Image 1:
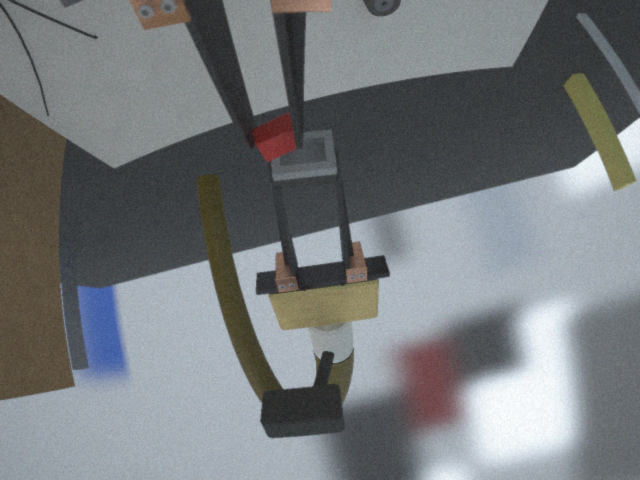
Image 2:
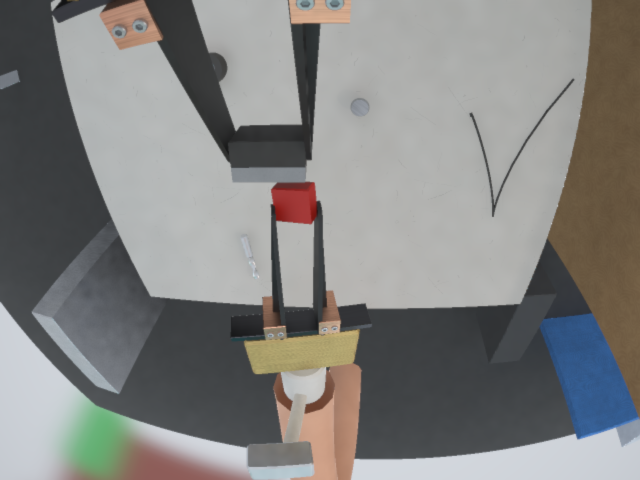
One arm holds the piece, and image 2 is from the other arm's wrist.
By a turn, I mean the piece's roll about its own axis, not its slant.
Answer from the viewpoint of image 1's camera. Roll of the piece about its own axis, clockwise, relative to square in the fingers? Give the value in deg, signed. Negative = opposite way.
-26
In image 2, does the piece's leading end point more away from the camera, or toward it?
Toward
